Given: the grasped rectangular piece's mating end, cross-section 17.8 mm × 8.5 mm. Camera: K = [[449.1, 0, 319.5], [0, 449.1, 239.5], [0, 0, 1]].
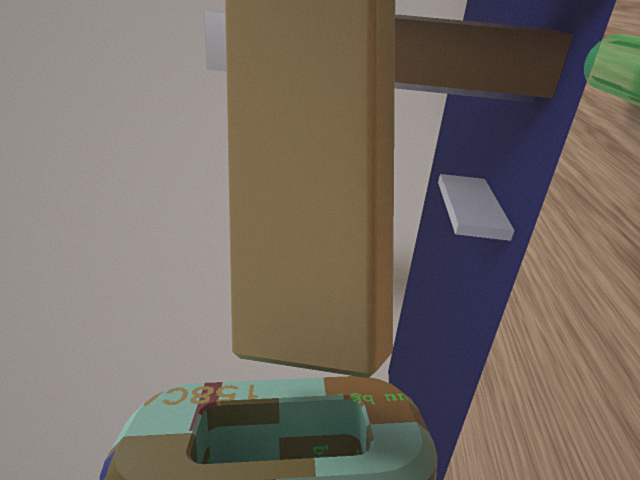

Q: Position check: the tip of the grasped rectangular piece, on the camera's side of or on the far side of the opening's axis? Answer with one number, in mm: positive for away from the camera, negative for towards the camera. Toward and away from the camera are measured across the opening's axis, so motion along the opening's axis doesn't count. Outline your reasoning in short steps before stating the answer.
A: Tip at [312, 358], opening at [281, 425]
Gap along the axis ≈ 7.4 mm
Pushed straight in, it lands at [313, 413]
Its miss has a component of 10.8 px away from the camera
Scale that way ≈ 5.17 px/mm
Offset = 10.8 / 5.17 = 2.1 mm
Answer: 2.1

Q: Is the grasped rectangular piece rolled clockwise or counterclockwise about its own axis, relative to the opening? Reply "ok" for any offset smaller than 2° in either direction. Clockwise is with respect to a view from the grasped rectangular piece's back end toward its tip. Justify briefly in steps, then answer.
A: Across its tip, its midline runs from [254, 350] to [377, 367]
Matched to the opening, that would run from [243, 360] to [378, 356]
So it's rolled about 27° clockwise
Answer: clockwise

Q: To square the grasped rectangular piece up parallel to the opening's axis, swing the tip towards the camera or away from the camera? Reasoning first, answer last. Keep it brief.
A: If it were straight, the grasped rectangular piece would be seen about 62° from end-on
It's seen about 71° from end-on
Its back end leans 71 - 62 = 9° away from the camera, so its tip points towards the camera
Answer: away

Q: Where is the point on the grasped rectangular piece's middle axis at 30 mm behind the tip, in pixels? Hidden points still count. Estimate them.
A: [310, 101]

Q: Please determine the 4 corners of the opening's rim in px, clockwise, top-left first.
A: [204, 403], [359, 395], [373, 451], [186, 462]

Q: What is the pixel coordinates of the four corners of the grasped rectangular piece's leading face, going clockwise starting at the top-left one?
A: [239, 358], [267, 342], [385, 358], [368, 378]

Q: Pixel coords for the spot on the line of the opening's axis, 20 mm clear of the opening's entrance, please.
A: [276, 262]

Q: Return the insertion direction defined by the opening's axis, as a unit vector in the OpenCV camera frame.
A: [0.01, 0.97, 0.24]

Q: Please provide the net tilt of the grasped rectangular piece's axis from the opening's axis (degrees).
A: 9°
